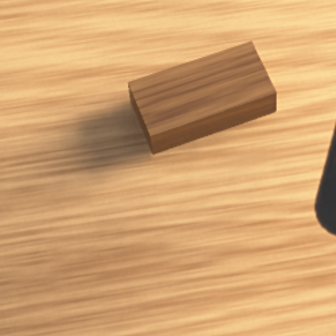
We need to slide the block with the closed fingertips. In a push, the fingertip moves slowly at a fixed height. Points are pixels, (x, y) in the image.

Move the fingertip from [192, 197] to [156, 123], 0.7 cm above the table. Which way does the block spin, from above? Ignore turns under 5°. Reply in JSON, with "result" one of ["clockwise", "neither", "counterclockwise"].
{"result": "clockwise"}
